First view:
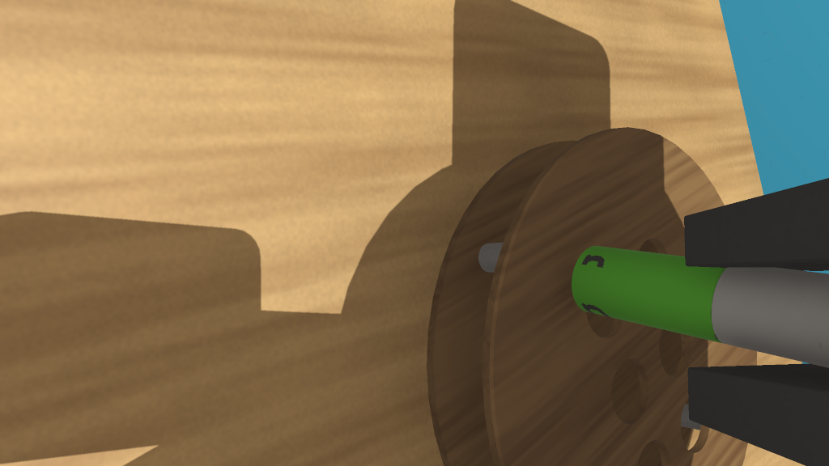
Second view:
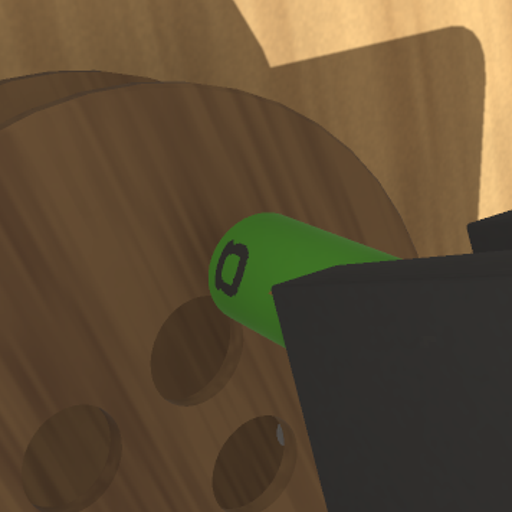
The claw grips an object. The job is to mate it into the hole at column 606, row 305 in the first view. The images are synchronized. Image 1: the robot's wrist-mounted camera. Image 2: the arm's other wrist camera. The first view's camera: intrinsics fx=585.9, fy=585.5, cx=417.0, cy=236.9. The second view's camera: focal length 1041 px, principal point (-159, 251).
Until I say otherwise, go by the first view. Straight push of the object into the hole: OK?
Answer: No. Swing the object's rear end 9° toward the top of the picture, pivoting on its tip. Move the object 4.3 mm toward the bottom of the picture and 8.5 mm further from the camera. Then slide it straight in.
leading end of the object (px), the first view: (591, 278)
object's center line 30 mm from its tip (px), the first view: (805, 316)
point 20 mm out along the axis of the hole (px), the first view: (726, 309)
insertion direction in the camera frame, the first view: [-0.60, 0.06, 0.80]
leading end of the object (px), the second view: (256, 266)
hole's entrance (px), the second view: (197, 351)
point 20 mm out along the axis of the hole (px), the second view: (371, 432)
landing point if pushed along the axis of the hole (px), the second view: (231, 258)
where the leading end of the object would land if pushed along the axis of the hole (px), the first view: (574, 278)
